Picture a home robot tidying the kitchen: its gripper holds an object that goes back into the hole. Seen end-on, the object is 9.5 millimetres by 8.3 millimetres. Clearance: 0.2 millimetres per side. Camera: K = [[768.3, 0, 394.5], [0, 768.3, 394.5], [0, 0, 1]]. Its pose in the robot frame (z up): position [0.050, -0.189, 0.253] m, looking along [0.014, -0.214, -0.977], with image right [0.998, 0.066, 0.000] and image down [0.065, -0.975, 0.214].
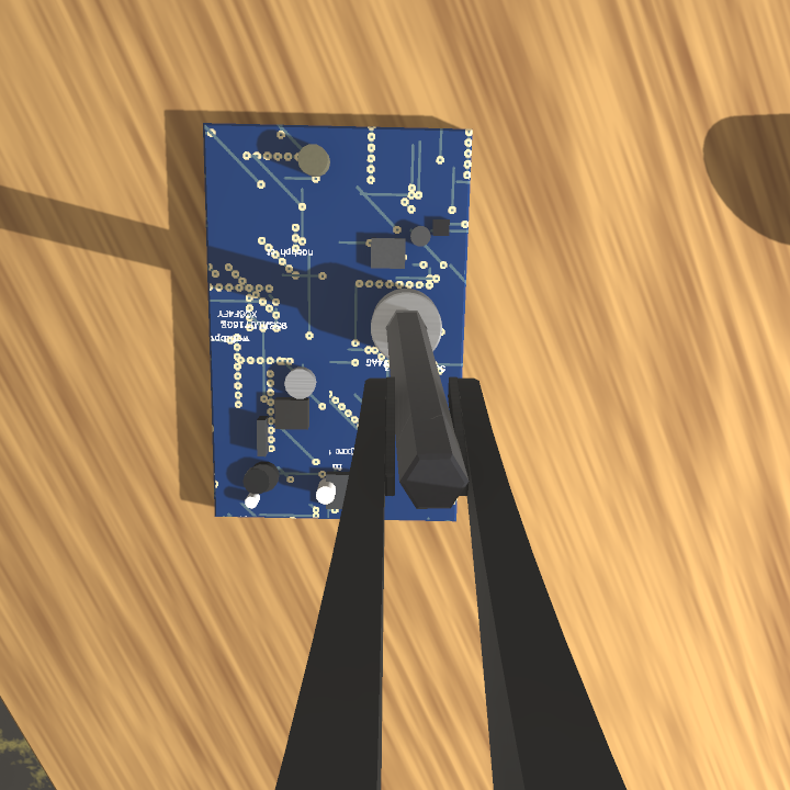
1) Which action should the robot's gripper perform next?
Swing the object's rear end 7.0° toward the top of the picture, pivoting on its tip. Then guide it straight in.

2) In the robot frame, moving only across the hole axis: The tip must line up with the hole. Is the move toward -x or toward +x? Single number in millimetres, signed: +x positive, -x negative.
0.0

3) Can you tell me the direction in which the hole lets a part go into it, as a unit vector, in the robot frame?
[0.00, 0.00, -1.00]

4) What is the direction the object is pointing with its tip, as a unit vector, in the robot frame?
[-0.04, 0.12, -0.99]
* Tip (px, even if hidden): (406, 328)
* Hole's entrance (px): (406, 328)
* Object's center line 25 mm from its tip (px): (411, 358)
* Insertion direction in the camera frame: [0.00, -0.21, 0.98]
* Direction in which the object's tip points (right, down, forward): [-0.03, -0.33, 0.94]

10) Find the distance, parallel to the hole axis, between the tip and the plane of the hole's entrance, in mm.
Can't tell exactly from nearly end-on: probably 0 to 15 mm. A look from the side would help.
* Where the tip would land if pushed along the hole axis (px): (406, 328)
